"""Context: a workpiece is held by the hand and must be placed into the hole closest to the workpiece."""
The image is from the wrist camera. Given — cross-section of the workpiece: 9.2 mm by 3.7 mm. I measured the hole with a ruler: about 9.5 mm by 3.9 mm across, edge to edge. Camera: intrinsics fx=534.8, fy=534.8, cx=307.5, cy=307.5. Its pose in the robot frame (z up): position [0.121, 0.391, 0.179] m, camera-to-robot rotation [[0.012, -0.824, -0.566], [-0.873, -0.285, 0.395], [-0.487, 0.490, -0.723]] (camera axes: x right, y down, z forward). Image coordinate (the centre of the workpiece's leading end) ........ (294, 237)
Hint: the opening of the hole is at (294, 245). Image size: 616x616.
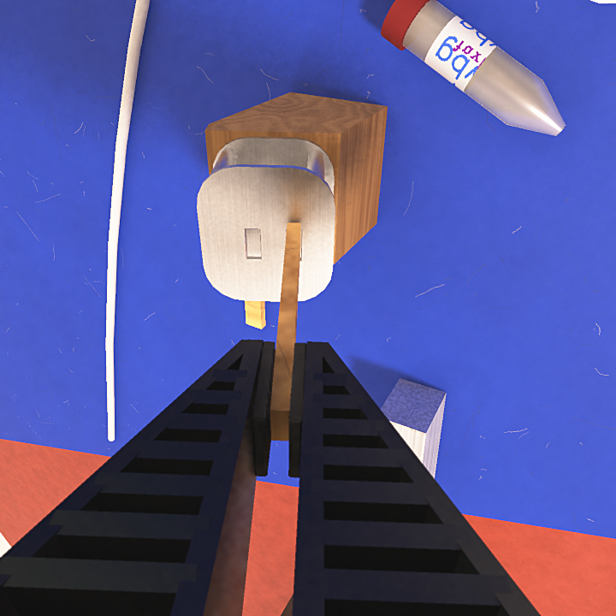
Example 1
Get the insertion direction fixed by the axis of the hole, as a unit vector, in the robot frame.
[0.00, 0.46, -0.89]
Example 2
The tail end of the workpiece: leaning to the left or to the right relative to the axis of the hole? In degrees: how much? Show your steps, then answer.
Tip at (294, 237)
50 mm back along its center line: (284, 374)
If it were straight, that would be at (281, 353)
The difference has a component of 4.8 px to the right
At about 5.01 px/mm, that's 4.8 / 5.01 = 1.0 mm
Its tail end leans asin(1.0 / 50) = 1° that way, so its tip points to the left
=> 1 degree right
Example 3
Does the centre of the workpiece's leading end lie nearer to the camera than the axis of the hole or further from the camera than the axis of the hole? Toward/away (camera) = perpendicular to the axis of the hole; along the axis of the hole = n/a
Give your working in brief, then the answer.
Tip at (294, 237), hole at (294, 245)
Gap along the axis ≈ 0.7 mm
Pushed straight in, it lands at (294, 236)
Its miss has a component of 9.4 px nearer to the camera
Scale that way ≈ 3.24 px/mm
Offset = 9.4 / 3.24 = 2.9 mm
=> nearer
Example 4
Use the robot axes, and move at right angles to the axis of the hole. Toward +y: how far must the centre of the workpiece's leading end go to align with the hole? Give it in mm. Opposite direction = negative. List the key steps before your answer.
Move to the right ≈ 0.3 mm, along [-0.09, -0.88, -0.46]
Move further from the camera ≈ 2.9 mm, along [-1.00, 0.08, 0.04]
y: 0.3 × -0.88 + 2.9 × 0.08 = 0.0 mm
=> 0.0
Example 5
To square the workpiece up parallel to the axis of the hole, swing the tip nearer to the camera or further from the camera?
further
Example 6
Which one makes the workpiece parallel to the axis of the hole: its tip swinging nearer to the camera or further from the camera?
further
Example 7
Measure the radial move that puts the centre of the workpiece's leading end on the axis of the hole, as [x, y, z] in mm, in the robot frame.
[-2.9, 0.0, 0.0]
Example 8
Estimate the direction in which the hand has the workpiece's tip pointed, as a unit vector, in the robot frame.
[0.11, 0.47, -0.88]
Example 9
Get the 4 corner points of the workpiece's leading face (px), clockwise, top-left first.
(287, 222), (300, 223), (300, 251), (287, 251)
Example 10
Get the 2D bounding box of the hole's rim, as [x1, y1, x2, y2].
[286, 230, 301, 260]
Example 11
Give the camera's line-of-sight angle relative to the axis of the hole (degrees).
28
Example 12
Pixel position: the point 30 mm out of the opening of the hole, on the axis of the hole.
(288, 306)
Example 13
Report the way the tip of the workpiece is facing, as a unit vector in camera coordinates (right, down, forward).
[0.02, -0.66, 0.75]
